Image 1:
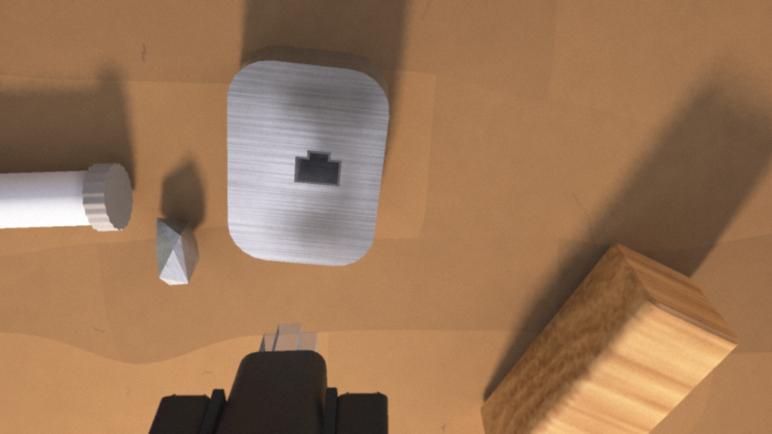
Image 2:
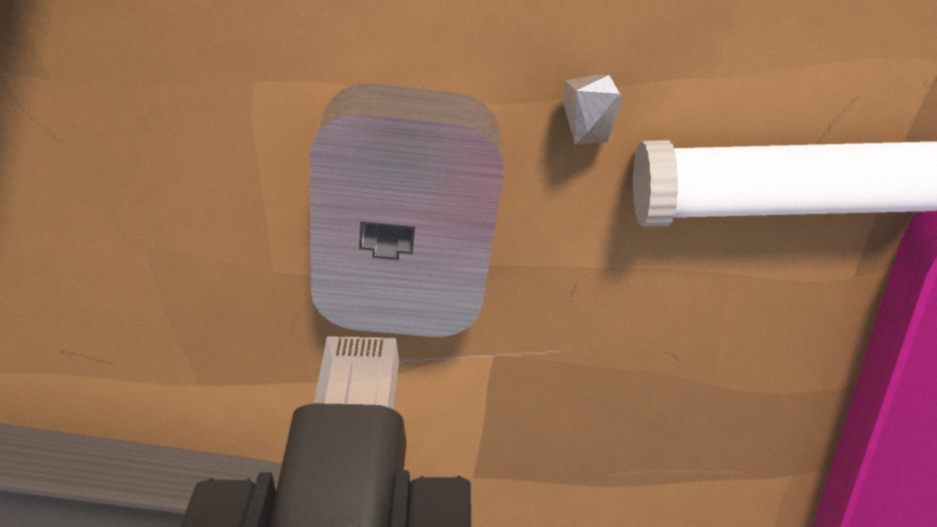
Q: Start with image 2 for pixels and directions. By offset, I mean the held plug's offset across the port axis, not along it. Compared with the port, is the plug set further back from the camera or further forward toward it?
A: Further forward
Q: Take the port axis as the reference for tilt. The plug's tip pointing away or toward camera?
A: toward
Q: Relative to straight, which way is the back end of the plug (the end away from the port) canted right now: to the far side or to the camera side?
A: Far side
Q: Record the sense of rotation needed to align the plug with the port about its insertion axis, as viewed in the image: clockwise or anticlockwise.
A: clockwise
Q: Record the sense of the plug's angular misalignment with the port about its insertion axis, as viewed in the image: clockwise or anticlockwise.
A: anticlockwise
